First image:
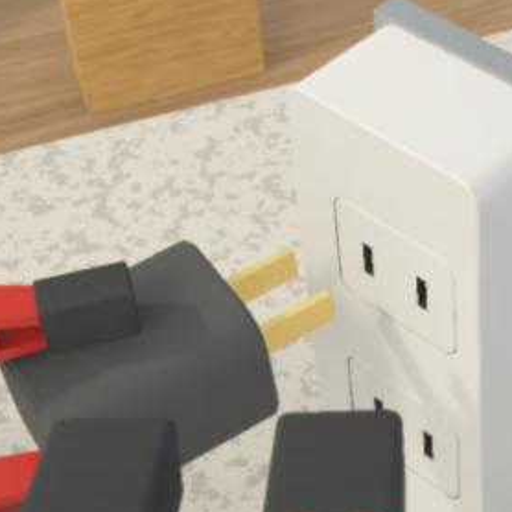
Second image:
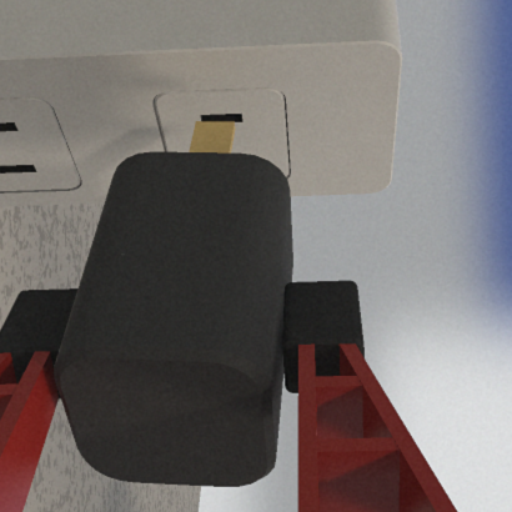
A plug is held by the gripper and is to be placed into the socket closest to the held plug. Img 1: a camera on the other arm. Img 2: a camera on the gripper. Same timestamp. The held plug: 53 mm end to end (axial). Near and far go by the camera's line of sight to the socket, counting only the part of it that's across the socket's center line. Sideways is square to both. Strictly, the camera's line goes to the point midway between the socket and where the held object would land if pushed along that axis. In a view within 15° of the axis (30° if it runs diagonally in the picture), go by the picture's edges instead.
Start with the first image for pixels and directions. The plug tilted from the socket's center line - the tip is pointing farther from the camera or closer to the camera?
Closer
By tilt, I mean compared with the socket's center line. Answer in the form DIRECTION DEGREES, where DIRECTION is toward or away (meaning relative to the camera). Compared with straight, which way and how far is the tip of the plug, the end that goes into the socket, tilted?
toward 12
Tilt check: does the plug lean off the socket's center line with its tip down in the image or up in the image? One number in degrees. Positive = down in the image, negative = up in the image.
8
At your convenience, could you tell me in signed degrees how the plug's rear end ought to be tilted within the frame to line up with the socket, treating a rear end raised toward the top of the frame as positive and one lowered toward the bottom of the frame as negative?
-8°
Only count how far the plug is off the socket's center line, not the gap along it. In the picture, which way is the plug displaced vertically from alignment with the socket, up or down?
Up
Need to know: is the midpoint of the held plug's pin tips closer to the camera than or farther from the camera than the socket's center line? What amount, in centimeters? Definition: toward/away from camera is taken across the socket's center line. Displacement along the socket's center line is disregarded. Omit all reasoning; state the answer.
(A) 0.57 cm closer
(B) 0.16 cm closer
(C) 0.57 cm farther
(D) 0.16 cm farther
C
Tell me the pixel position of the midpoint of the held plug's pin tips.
(313, 281)
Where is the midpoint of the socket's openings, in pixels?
(394, 276)
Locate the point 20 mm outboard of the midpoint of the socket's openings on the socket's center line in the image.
(312, 340)
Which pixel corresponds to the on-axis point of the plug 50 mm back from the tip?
(54, 420)
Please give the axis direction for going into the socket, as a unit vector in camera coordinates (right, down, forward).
[0.70, -0.52, 0.49]
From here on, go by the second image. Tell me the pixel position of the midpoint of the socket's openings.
(225, 140)
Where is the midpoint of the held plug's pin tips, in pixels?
(219, 154)
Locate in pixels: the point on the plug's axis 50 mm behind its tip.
(171, 405)
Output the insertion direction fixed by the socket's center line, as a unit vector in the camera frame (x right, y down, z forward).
[0.00, -0.83, 0.55]
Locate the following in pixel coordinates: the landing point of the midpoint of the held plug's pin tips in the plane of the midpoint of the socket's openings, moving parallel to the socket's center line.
(220, 106)
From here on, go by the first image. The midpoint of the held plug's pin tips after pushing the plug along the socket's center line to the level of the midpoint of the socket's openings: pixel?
(354, 250)
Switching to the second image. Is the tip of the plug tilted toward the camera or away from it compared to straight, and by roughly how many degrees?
Away from the camera, 13°
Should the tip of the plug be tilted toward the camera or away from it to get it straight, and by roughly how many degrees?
Toward the camera, 13°
